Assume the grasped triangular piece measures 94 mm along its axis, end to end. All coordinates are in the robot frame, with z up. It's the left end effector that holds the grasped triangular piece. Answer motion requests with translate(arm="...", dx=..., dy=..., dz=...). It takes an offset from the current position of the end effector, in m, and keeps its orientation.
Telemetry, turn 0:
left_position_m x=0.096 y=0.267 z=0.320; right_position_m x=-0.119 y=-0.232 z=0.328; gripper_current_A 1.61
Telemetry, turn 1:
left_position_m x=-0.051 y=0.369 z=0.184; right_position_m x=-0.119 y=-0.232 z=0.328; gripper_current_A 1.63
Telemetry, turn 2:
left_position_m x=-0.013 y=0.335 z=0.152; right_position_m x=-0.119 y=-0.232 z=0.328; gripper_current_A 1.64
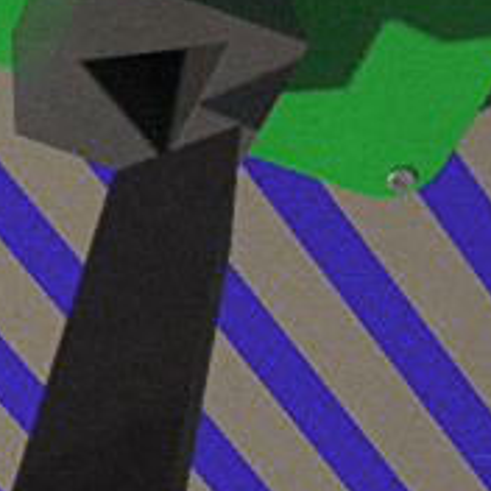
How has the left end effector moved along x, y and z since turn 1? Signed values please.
x=0.038 y=-0.034 z=-0.032
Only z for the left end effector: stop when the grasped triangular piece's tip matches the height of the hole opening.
translate(arm="left", dx=0.000, dy=0.000, dz=-0.019)
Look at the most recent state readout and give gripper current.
1.64 A
